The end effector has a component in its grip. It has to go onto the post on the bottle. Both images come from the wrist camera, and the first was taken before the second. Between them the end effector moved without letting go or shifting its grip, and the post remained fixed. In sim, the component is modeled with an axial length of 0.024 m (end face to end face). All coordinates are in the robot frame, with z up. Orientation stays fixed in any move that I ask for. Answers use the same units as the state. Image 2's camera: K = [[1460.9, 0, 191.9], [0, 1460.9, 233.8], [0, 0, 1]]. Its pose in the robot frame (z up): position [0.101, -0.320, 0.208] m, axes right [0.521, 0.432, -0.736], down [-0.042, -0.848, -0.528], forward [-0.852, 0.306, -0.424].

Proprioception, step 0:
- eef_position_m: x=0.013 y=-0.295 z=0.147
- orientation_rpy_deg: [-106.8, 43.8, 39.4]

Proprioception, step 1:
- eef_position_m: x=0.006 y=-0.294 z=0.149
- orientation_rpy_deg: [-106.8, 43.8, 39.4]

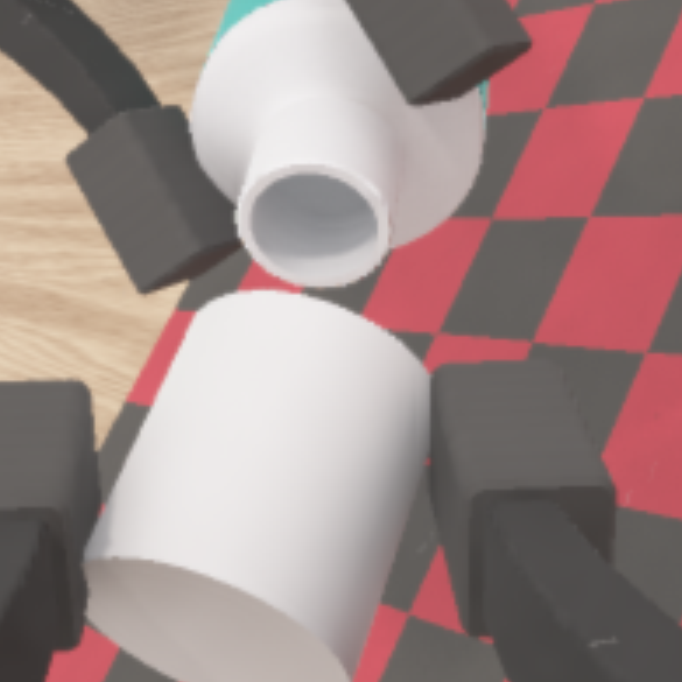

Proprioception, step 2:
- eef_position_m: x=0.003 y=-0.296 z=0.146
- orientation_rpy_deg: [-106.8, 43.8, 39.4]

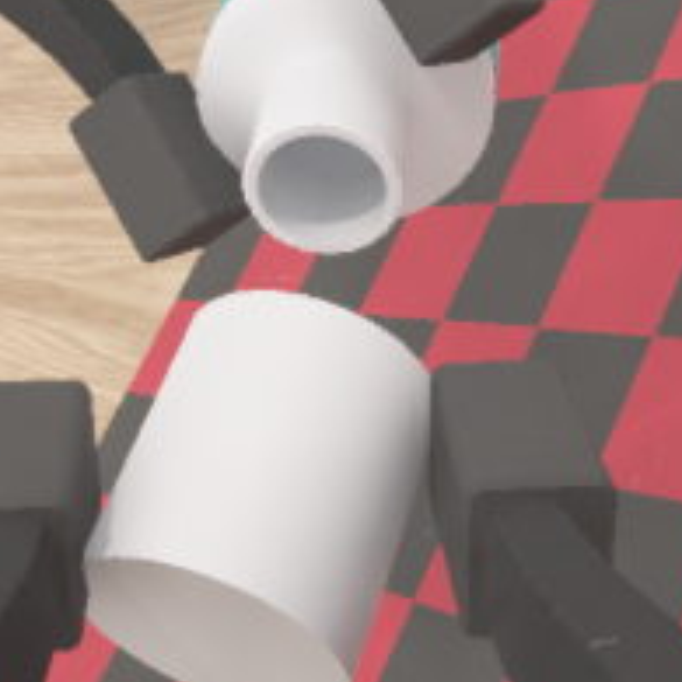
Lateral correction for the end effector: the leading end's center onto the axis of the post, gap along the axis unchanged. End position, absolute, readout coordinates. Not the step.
x=0.001 y=-0.297 z=0.147

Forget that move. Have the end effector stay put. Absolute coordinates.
x=0.003 y=-0.296 z=0.146

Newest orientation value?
[-106.8, 43.8, 39.4]

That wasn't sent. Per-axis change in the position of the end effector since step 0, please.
x=-0.010 y=-0.001 z=-0.001
